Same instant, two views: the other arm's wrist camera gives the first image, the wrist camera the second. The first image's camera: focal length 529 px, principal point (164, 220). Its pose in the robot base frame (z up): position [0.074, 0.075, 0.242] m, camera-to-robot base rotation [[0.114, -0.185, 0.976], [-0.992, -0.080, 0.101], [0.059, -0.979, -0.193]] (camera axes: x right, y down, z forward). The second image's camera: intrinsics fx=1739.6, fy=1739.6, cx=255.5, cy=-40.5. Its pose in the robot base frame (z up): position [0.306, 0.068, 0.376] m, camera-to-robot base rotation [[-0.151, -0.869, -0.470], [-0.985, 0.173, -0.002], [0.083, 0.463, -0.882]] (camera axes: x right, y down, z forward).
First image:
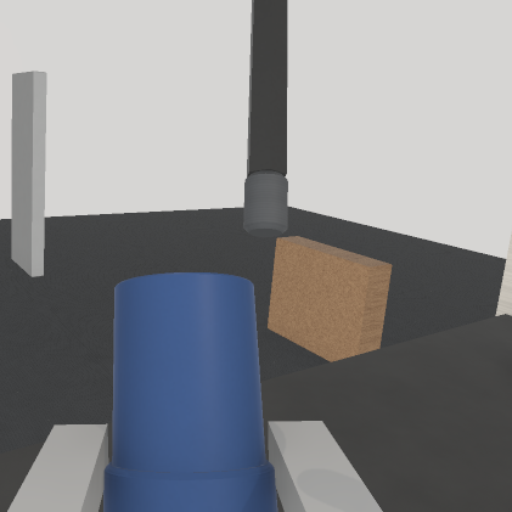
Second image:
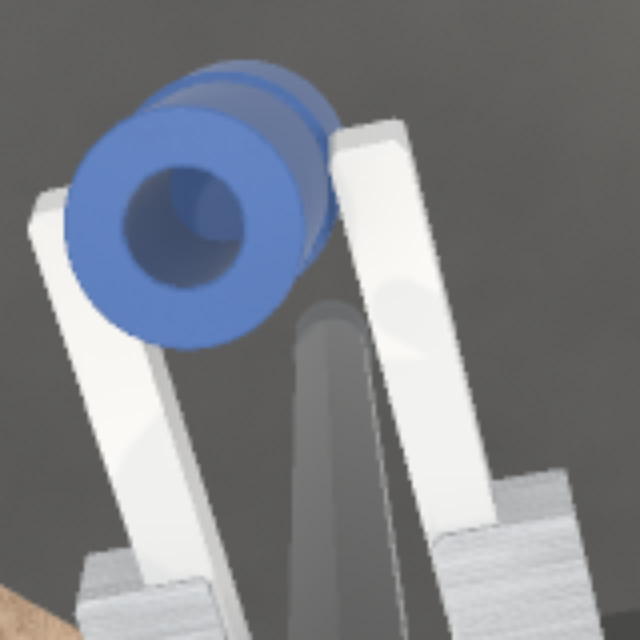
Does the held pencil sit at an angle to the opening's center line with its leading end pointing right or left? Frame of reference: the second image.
Left
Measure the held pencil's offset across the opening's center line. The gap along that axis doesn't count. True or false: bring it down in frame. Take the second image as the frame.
False
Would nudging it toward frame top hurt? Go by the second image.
No
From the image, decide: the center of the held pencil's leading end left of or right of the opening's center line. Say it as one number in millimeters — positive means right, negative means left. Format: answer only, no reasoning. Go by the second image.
18.3
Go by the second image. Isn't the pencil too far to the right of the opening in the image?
Yes
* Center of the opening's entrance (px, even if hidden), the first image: (183, 286)
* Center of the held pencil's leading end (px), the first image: (265, 232)
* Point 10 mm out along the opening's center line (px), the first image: (182, 241)
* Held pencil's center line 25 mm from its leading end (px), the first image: (267, 114)
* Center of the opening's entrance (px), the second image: (183, 228)
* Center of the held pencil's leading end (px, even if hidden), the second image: (331, 334)
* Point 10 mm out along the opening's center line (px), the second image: (168, 242)
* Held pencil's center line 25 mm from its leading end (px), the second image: (335, 392)
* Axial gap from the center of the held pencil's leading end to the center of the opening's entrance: 7.3 mm
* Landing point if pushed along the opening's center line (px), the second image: (336, 320)
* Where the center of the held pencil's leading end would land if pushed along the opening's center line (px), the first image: (268, 270)
